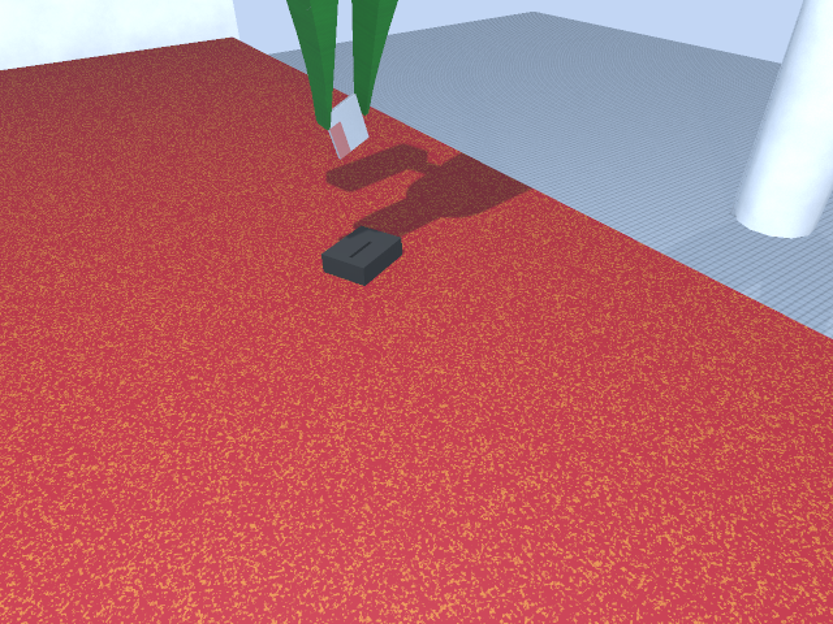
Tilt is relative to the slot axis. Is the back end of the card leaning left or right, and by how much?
Left, 12°

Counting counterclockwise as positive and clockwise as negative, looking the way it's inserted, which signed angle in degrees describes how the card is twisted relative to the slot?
-16°

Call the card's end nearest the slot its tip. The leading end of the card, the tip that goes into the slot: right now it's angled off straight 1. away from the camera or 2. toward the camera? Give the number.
1
